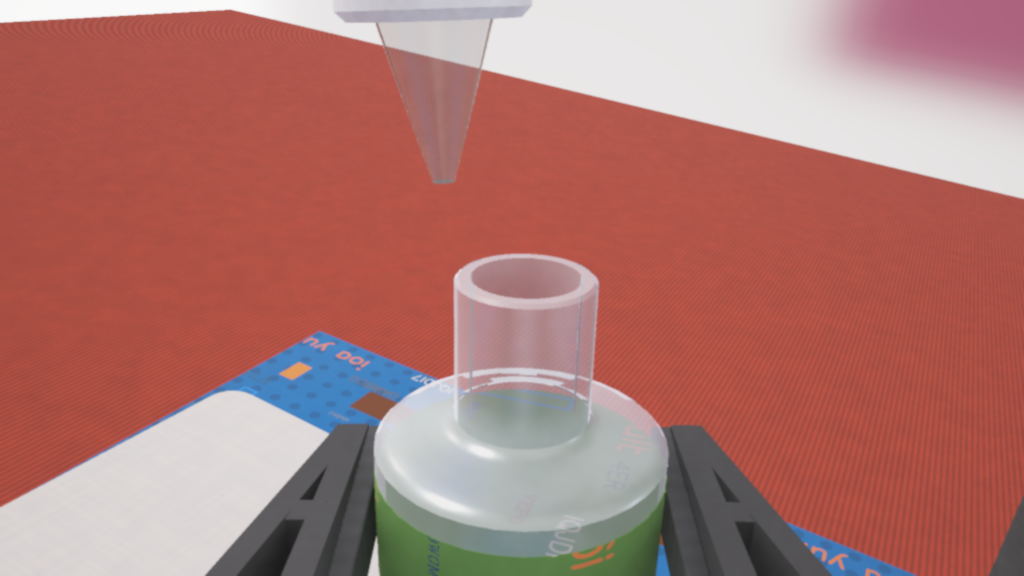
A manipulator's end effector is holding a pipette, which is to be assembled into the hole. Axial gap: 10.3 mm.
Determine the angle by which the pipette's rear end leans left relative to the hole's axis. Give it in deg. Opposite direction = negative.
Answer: 3
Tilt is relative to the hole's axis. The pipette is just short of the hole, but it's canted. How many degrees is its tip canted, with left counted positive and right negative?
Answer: -3°
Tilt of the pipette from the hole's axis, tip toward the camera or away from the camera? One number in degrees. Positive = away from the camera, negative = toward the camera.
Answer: -3
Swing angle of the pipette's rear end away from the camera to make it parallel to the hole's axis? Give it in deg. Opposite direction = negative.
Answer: -3
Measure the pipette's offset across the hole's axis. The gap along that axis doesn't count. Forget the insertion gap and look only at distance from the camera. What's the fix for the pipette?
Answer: Move it away from the camera.
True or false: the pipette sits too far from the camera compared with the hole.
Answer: False
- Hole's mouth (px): (526, 277)
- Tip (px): (443, 181)
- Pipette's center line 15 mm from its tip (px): (434, 22)
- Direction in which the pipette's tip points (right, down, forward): [0.03, 0.95, 0.32]
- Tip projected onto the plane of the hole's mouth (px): (444, 278)
